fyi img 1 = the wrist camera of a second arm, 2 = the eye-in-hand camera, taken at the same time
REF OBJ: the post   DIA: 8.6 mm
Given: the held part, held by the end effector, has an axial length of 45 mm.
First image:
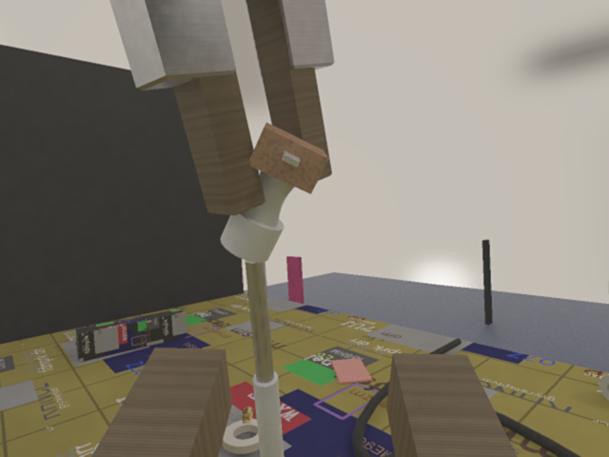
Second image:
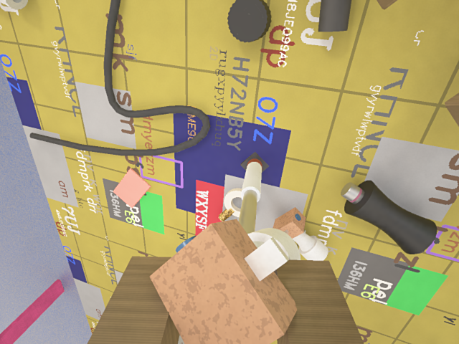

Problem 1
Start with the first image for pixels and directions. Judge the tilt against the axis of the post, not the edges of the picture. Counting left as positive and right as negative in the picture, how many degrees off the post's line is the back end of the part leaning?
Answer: -28°

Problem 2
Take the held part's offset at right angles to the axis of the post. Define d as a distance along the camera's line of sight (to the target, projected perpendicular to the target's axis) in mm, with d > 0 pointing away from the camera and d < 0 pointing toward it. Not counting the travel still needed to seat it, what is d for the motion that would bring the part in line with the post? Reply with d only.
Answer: 13

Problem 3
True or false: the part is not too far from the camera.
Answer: True

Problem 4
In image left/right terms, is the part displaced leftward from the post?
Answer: Yes

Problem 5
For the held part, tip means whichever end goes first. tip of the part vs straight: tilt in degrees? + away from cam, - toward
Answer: +6°

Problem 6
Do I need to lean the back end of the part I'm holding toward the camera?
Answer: No.
